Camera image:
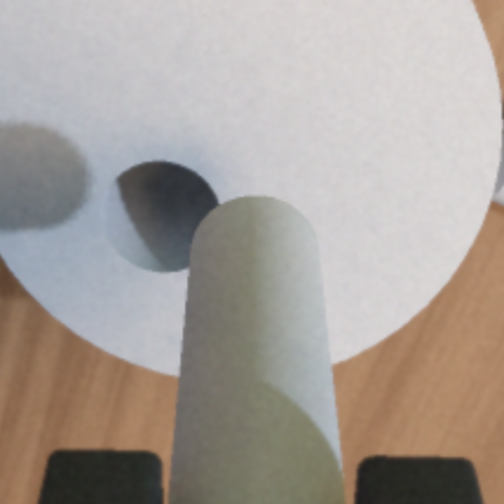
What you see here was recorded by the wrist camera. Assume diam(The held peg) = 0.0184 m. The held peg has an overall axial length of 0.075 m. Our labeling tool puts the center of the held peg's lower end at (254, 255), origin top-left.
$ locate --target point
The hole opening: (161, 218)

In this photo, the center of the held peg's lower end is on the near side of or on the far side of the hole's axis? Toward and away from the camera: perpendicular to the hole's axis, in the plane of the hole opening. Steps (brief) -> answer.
Tip at (254, 255), hole at (161, 218)
Gap along the axis ≈ 33.0 mm
Pushed straight in, it lands at (263, 165)
Its miss has a component of 70.0 px to the near side
Scale that way ≈ 5.54 px/mm
Offset = 70.0 / 5.54 = 12.6 mm
So: near side

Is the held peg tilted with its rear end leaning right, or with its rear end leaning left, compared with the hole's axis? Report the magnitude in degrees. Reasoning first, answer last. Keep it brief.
Tip at (254, 255)
50 mm back along its center line: (255, 461)
If it were straight, that would be at (234, 460)
The difference has a component of 20.7 px right
At about 9.17 px/mm, that's 20.7 / 9.17 = 2.3 mm
Its rear end leans asin(2.3 / 50) = 3° that way, so its tip points left
So: right, 3°

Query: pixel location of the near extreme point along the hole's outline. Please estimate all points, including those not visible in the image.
(170, 161)

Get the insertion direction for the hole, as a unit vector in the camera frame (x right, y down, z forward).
[0.10, -0.57, 0.82]

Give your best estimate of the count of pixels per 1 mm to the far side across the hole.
5.3

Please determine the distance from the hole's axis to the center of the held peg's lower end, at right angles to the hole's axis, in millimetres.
19.8 mm
